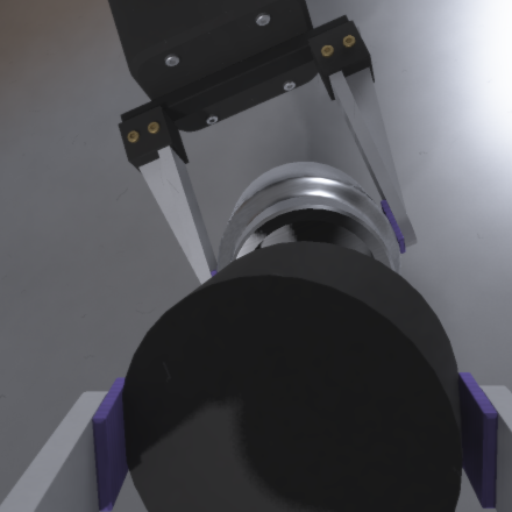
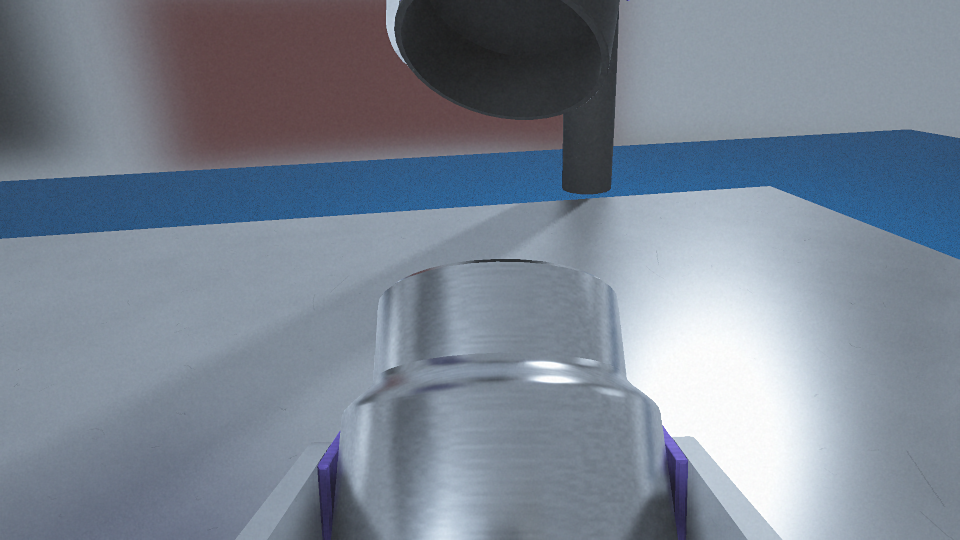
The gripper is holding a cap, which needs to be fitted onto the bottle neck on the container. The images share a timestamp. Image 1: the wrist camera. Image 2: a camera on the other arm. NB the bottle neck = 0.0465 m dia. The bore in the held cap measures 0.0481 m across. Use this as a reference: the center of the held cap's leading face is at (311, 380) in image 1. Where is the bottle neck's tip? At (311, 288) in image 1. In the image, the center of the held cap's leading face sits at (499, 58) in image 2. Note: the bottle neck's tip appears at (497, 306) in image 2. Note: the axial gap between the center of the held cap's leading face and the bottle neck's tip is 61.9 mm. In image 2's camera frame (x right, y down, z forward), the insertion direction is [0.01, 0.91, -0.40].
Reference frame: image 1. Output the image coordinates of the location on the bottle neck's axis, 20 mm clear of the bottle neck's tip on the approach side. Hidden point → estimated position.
(315, 312)
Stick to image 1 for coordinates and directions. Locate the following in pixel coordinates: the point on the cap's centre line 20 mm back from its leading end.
(284, 434)
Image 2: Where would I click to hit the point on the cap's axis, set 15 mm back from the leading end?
(511, 7)
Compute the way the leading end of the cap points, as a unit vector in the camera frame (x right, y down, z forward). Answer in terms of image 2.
[-0.20, 0.93, -0.30]
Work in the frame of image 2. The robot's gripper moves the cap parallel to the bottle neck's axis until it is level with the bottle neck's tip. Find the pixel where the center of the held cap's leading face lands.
(507, 301)
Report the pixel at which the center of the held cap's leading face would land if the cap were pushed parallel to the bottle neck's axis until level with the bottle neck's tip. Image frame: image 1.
(301, 283)
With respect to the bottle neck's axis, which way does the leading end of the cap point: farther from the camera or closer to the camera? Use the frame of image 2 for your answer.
Farther
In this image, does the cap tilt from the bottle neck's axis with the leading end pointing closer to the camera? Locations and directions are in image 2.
No
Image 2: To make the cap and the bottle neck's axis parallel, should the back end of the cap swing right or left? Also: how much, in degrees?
Left, 13°
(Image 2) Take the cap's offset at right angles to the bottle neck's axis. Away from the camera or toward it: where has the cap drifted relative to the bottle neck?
Toward it
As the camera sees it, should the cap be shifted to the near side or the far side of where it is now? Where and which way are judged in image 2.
the far side
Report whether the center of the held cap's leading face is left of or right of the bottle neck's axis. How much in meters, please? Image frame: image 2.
Right, 0.0020 m
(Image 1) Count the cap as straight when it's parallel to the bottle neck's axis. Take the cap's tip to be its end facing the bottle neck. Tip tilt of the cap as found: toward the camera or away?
As found, the tip is tilted 2° away from the camera.
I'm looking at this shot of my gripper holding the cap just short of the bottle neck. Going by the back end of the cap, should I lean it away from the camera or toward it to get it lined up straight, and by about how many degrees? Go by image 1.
Away from the camera, 2°
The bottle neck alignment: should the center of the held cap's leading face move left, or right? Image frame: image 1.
Right
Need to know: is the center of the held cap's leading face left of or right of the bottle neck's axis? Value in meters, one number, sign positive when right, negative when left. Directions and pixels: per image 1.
-0.0025
